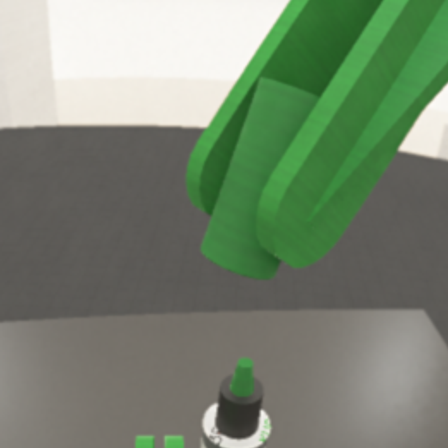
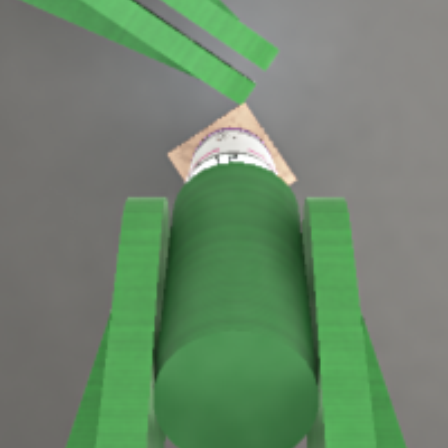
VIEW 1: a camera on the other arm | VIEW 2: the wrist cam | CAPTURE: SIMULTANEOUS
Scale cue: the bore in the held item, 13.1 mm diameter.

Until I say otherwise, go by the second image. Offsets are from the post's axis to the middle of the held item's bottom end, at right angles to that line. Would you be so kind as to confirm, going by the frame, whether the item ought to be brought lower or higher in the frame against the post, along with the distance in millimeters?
Lower, 5.7 mm
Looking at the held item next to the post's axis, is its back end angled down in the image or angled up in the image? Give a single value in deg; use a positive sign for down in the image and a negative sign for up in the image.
21
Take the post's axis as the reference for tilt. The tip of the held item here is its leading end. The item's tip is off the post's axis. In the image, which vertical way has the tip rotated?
Up
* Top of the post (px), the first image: [245, 362]
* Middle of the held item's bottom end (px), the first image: [237, 262]
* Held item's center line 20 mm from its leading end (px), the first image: [274, 165]
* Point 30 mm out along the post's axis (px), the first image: [259, 249]
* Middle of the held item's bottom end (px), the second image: [236, 217]
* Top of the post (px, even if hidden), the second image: [234, 227]
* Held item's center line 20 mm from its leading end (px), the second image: [236, 311]
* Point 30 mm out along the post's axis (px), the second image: [236, 266]
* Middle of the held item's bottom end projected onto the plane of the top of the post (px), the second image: [234, 188]
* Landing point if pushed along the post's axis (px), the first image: [226, 372]
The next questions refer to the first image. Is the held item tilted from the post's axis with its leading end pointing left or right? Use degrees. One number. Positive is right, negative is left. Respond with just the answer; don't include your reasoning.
-15
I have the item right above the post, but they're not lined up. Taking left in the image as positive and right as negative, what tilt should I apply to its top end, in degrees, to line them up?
15°
